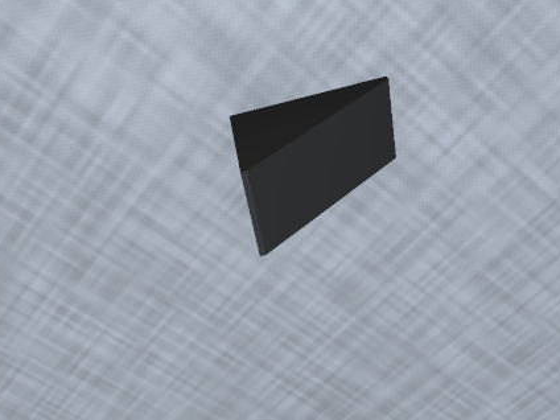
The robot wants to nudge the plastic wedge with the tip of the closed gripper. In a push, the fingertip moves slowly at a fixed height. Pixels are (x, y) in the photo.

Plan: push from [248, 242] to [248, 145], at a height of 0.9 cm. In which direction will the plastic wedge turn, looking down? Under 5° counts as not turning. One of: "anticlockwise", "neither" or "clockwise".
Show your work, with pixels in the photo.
In the photo, it goes mostly up.
The center of mass is at [297, 159]. Projected to the push's height, it's at [294, 150].
The push's line passes left of the center of mass.
Pushing up, left of the center of mass, turns it clockwise.
Answer: clockwise
